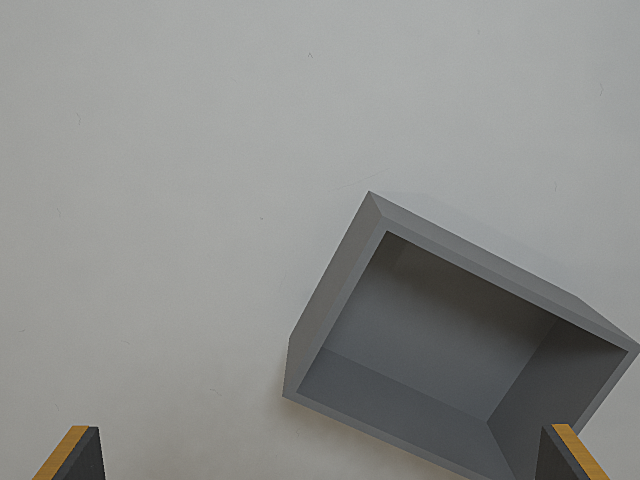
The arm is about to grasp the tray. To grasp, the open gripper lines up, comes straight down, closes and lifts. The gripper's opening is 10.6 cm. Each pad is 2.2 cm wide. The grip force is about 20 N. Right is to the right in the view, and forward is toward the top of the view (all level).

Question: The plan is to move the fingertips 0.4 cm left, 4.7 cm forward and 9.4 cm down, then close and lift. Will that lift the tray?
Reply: No

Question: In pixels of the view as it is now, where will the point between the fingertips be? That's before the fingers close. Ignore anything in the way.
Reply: (310, 200)

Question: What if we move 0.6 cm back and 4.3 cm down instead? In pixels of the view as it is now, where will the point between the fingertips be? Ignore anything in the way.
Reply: (320, 389)

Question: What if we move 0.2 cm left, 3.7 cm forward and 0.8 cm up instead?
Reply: (310, 341)

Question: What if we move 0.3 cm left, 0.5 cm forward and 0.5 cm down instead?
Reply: (307, 434)

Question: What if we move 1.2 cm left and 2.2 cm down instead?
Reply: (278, 409)

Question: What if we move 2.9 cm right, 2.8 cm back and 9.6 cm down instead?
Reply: (384, 366)

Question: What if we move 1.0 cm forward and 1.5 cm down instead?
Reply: (320, 393)

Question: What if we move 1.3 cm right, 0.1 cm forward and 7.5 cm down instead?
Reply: (353, 326)

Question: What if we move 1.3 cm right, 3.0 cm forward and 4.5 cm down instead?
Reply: (362, 284)
